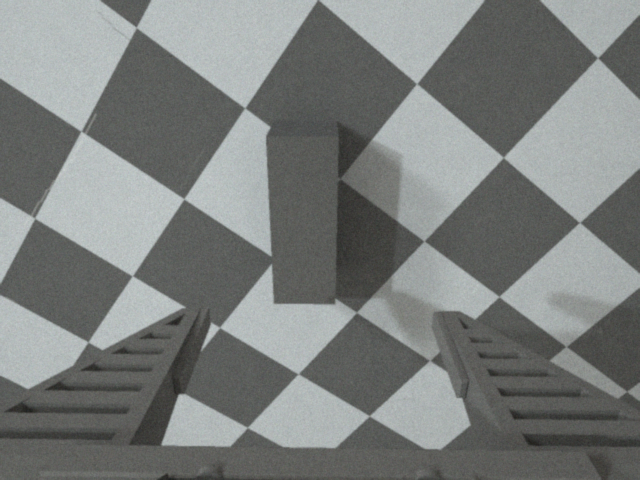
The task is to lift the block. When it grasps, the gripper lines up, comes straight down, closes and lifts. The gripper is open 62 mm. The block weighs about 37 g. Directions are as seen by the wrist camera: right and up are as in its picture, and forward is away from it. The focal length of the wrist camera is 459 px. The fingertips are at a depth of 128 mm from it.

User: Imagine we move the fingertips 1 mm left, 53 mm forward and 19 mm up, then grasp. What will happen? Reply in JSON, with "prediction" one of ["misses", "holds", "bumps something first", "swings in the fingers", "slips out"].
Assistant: {"prediction": "holds"}
